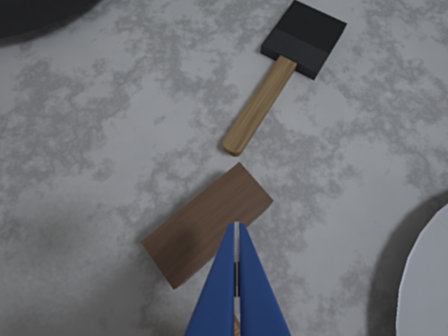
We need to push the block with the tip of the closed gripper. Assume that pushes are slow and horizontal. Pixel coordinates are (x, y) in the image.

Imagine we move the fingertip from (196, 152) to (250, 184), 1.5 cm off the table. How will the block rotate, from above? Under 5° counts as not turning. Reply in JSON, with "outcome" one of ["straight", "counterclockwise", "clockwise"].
{"outcome": "clockwise"}
